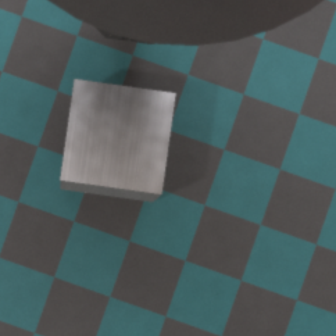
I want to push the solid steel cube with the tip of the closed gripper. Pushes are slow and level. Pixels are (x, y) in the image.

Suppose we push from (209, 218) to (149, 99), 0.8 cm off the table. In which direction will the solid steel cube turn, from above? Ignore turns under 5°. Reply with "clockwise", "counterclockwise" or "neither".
counterclockwise
